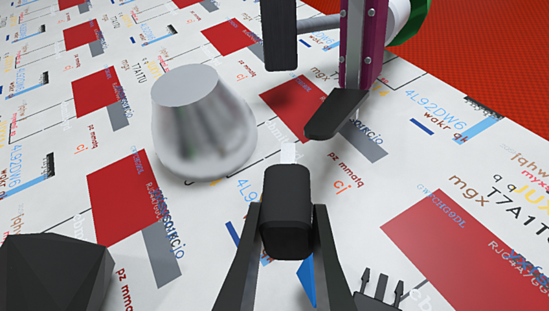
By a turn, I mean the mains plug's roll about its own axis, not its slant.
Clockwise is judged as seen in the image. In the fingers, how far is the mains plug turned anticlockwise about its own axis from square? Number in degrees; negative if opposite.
+5
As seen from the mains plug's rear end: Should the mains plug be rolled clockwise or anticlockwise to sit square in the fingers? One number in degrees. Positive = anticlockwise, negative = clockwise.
-5
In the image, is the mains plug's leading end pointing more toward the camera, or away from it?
Away
